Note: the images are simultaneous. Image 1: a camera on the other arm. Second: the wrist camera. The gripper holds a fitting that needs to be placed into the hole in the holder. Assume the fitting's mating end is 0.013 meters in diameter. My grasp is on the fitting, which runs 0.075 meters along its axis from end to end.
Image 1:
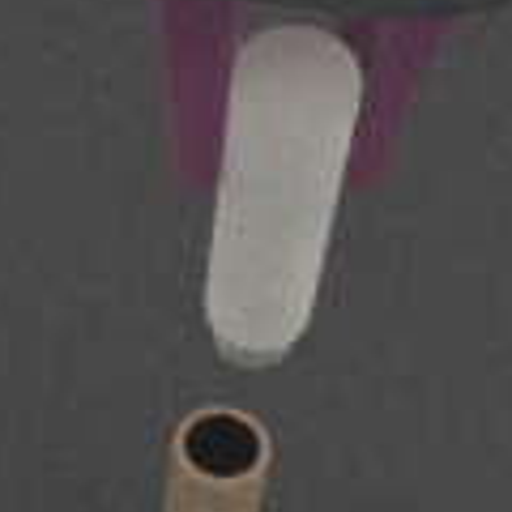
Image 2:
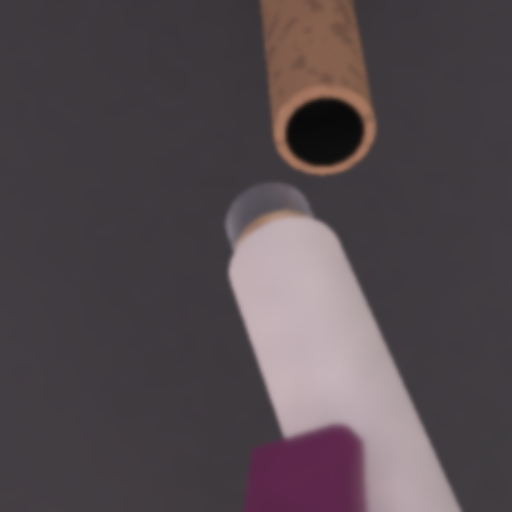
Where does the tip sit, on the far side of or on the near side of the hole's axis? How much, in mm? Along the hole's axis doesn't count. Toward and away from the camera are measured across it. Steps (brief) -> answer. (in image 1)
Image 1: tip at [252, 334], hole at [221, 445]
Image 2: tip at [266, 217], hole at [324, 133]
Let g be the gap along the axis, d the offset away from image 1's camera, and s the offset to the right in image 1
s ≈ 1.7 mm
In image 1 it looks 19.0 mm out along the axis: 0.57 g + 0.82 d = 19.0
In image 2 it looks -10.6 mm across the axis (right is positive): -1.0 d - 0.09 s = -10.6
Solving: g = 18.3 mm, d = 10.4 mm
Final answer: Far side, 10.4 mm

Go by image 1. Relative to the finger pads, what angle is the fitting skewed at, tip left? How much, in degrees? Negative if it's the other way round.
-4

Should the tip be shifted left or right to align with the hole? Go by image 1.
Left

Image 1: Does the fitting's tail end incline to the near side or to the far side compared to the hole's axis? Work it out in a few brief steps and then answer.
If it were straight, the fitting would be seen about 38° from end-on
It's seen about 27° from end-on
Its tail end leans 38 - 27 = 11° to the near side, so its tip points to the far side
Final answer: Near side
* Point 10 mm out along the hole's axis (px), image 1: [227, 411]
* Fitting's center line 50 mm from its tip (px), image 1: [280, 178]
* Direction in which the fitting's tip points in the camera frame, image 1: [-0.06, 0.48, 0.87]
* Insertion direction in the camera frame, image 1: [-0.10, 0.64, 0.76]
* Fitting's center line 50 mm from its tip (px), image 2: [368, 473]
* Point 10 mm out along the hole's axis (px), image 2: [330, 174]
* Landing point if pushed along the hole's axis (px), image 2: [260, 139]
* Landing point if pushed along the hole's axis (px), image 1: [240, 398]

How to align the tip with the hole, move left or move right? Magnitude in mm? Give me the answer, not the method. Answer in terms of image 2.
Right, 10.6 mm

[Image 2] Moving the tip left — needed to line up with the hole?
No
